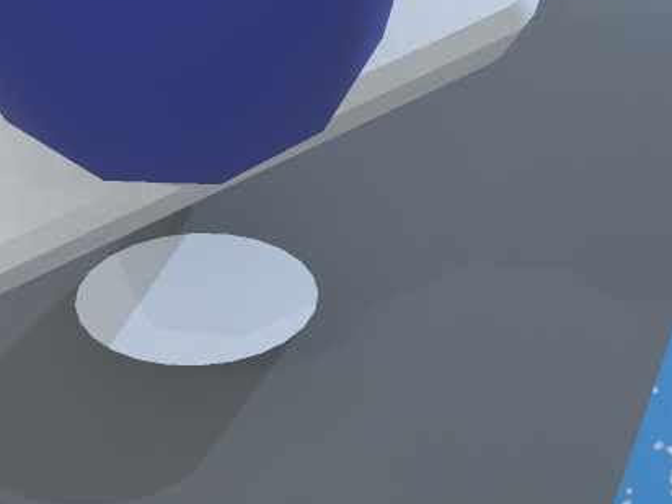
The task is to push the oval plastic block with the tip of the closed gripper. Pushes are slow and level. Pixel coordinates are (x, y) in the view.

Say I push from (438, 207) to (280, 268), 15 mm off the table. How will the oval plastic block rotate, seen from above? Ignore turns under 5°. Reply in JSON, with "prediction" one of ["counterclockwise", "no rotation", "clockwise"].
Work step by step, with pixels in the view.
In the view, it goes mostly left.
The center of mass is at (198, 301).
The push's line passes through the center of mass.
Pushing left, through the center of mass, slides it with almost no turn.
Answer: {"prediction": "no rotation"}
